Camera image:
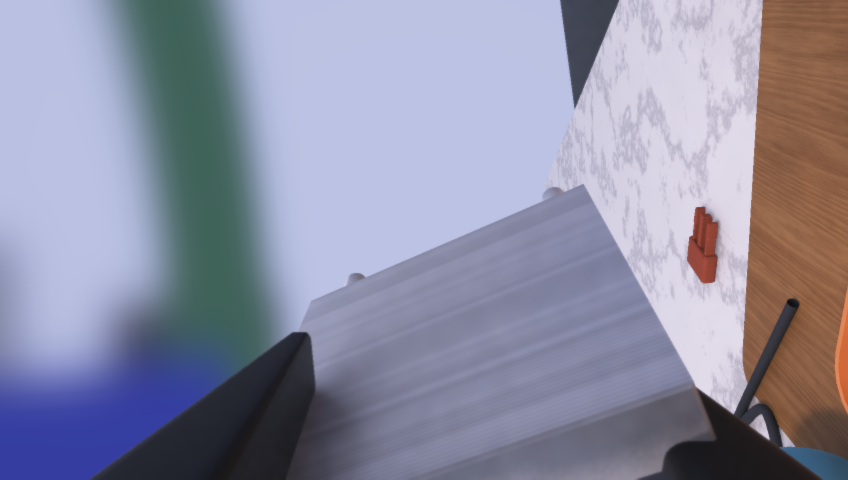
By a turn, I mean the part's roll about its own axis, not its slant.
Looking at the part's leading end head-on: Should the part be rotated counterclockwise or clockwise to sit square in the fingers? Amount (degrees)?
25° counterclockwise
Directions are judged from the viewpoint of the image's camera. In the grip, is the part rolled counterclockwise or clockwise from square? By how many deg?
25° counterclockwise
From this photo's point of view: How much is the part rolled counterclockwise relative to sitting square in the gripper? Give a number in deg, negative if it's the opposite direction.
25
